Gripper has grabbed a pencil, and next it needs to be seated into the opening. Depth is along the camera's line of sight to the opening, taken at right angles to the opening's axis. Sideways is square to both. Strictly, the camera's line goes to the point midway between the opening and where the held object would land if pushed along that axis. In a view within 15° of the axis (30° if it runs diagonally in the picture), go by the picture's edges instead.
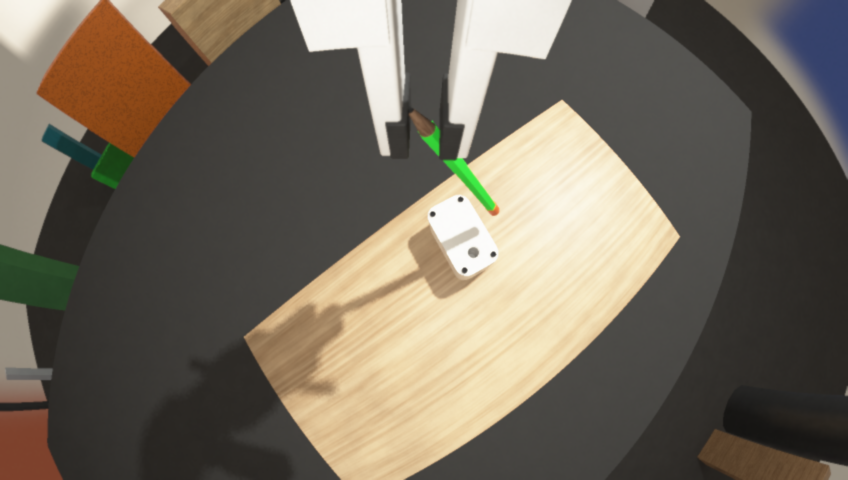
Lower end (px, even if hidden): (494, 210)
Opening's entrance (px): (473, 252)
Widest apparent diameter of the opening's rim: 12 px
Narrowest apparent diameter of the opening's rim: 11 px
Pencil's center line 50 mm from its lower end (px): (476, 188)
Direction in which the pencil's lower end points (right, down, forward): [0.43, 0.18, 0.89]
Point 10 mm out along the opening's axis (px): (474, 249)
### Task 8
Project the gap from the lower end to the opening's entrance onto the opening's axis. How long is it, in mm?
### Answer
Hard to tell from nearly end-on: about 19 to 44 mm. A side view would settle it.
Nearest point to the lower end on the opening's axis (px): (475, 246)
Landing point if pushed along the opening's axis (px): (490, 219)
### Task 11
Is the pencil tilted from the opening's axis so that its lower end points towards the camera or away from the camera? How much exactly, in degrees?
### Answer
Away, 11°
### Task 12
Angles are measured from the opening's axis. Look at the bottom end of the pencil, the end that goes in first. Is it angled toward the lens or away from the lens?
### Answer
away
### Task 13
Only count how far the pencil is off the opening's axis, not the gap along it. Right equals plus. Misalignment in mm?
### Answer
2.1 mm
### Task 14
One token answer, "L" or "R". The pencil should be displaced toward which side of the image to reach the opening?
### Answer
L
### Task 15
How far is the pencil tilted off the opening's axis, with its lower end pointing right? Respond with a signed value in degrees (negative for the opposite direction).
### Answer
18
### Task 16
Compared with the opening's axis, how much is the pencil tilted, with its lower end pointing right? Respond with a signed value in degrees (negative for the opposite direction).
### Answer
18
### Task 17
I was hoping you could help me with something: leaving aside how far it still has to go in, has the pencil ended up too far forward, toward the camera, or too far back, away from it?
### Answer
back
